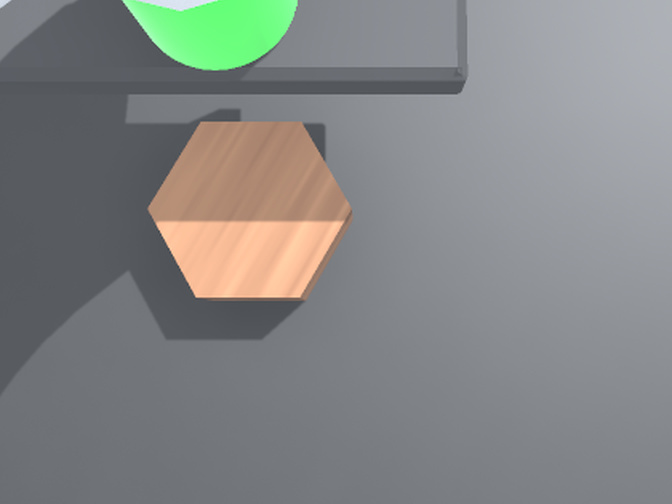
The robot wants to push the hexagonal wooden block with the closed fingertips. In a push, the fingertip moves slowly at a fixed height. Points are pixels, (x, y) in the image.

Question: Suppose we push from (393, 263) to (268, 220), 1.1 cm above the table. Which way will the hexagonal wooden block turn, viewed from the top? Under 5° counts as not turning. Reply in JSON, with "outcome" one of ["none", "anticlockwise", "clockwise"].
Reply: {"outcome": "none"}
